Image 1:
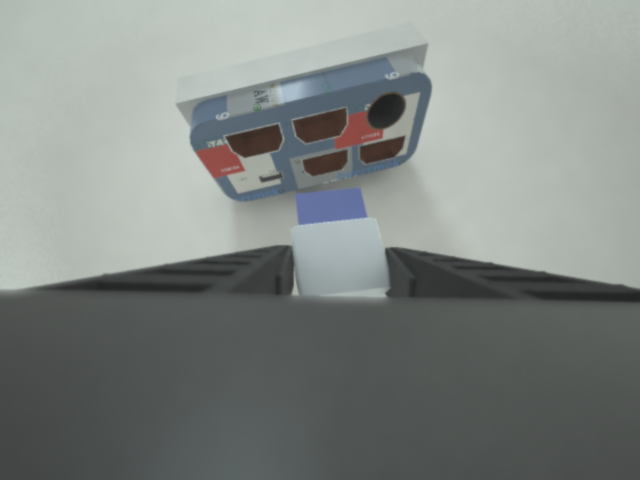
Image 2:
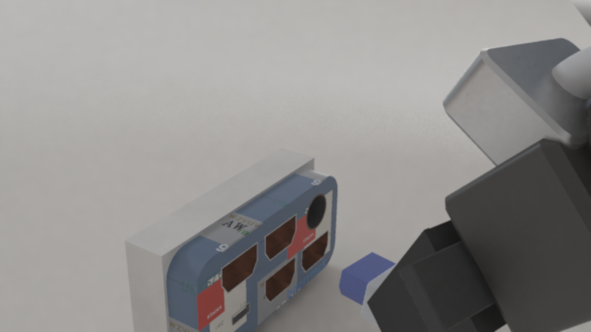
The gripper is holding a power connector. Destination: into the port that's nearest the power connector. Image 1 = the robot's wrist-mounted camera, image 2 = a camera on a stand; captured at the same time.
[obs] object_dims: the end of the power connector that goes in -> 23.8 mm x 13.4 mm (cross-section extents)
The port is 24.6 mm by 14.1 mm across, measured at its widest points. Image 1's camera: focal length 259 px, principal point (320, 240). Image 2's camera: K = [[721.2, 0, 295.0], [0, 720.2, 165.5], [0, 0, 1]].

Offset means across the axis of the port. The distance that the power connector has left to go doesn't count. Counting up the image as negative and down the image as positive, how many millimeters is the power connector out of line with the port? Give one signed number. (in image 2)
+3 mm

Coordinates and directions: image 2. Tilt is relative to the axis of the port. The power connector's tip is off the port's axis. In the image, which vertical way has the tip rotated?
Up

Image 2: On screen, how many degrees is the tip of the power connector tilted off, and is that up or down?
6°, up

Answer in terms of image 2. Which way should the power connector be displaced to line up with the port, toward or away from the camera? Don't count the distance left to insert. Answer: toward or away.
away

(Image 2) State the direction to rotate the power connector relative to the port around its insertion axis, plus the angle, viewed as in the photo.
counterclockwise, 7°

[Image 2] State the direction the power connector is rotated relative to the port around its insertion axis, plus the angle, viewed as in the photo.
clockwise, 7°

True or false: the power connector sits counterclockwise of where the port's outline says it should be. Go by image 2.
False.
